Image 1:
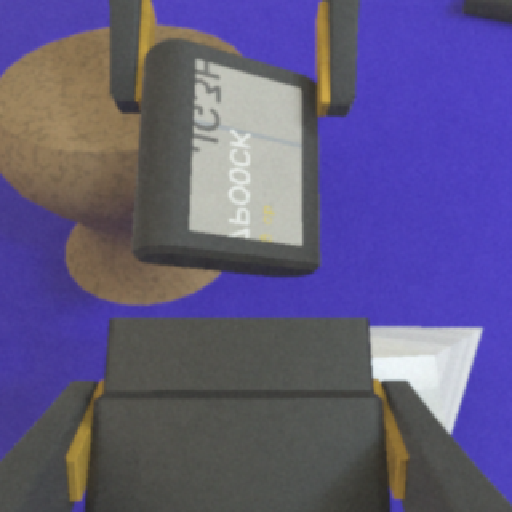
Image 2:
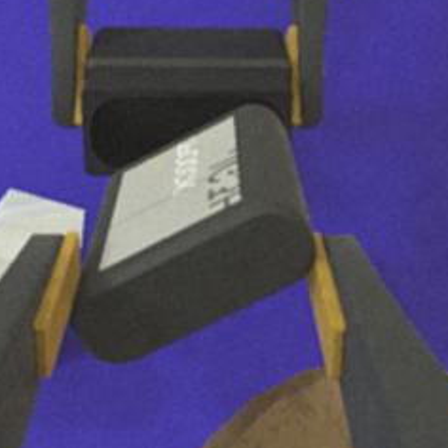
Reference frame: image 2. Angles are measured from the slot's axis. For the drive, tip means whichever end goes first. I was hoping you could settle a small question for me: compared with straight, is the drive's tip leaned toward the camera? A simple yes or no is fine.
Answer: No
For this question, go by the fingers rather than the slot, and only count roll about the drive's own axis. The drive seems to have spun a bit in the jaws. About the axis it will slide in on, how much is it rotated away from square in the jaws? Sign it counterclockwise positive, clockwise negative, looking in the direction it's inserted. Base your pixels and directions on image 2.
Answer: 29.4°
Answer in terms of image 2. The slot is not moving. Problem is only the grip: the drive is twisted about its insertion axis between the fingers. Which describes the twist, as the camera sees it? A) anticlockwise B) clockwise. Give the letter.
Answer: A
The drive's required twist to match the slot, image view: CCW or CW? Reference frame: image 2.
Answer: CW
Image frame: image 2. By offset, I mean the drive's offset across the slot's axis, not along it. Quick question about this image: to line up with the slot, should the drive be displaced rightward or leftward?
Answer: It should be displaced leftward.
